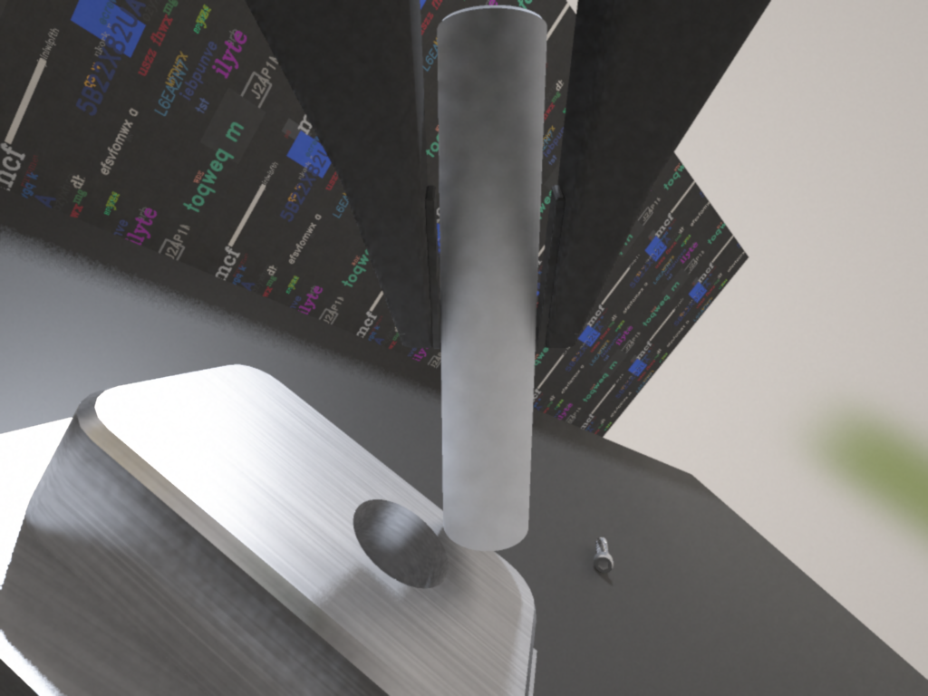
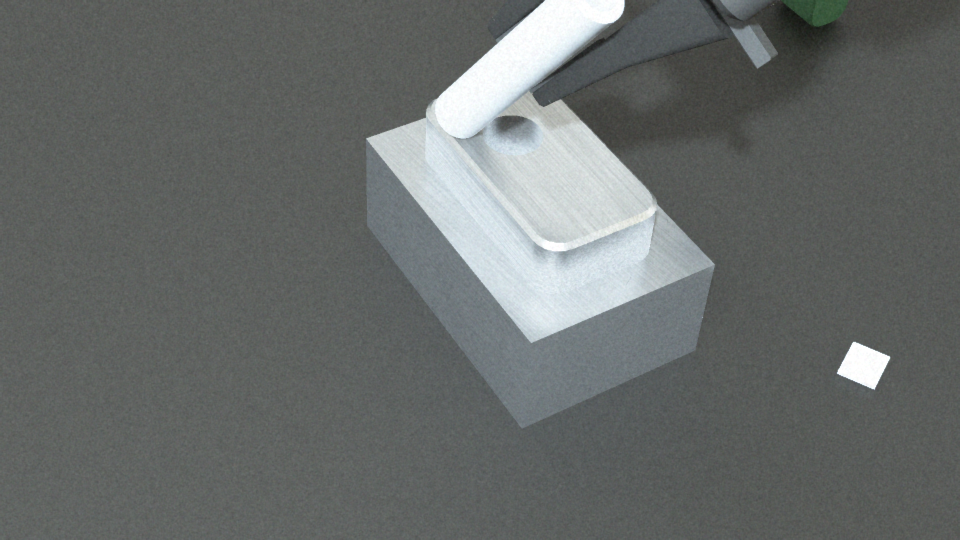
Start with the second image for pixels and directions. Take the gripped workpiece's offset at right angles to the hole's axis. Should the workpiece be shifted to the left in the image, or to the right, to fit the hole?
It should be shifted to the right.
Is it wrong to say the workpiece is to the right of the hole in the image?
Yes
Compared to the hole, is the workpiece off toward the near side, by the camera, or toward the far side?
Toward the far side, 2.4 mm.
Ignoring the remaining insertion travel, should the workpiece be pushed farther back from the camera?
No.
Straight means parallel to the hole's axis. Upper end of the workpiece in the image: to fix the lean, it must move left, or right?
left
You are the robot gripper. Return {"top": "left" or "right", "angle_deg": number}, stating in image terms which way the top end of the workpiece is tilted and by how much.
{"top": "right", "angle_deg": 25}
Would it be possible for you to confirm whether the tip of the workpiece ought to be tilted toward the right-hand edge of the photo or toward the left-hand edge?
It ought to be tilted toward the right-hand edge.
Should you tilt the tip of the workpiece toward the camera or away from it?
toward
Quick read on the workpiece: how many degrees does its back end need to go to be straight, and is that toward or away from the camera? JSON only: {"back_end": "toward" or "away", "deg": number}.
{"back_end": "away", "deg": 24}
